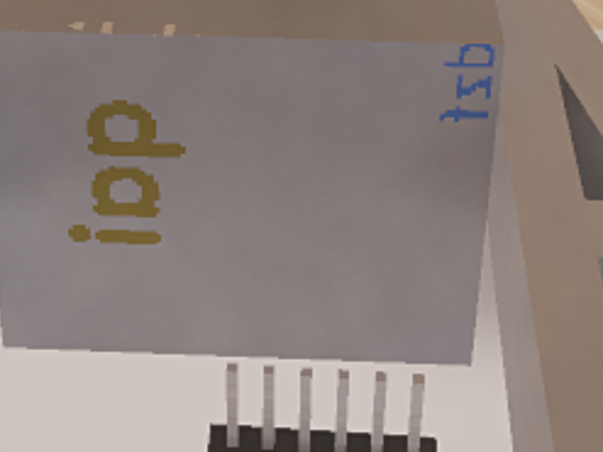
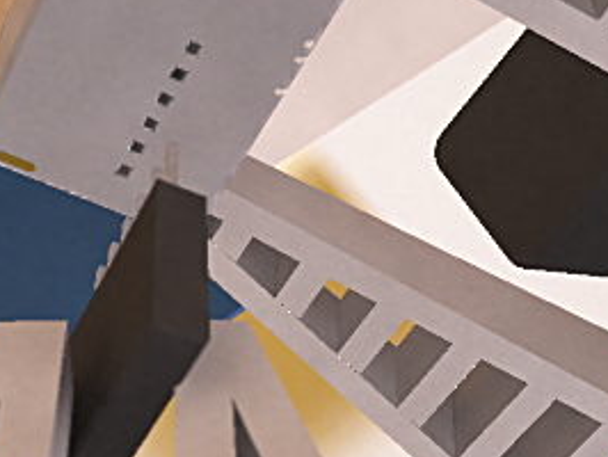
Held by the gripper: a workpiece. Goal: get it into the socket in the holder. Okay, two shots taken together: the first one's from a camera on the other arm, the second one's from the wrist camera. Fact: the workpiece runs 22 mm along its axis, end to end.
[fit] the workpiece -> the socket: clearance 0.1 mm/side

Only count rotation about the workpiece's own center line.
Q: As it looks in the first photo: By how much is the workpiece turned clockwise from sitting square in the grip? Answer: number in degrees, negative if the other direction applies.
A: -26

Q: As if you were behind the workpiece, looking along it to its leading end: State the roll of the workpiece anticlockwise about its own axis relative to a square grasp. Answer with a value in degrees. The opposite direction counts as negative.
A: -26

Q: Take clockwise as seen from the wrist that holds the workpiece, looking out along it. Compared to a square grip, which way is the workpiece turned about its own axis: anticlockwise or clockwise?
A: clockwise
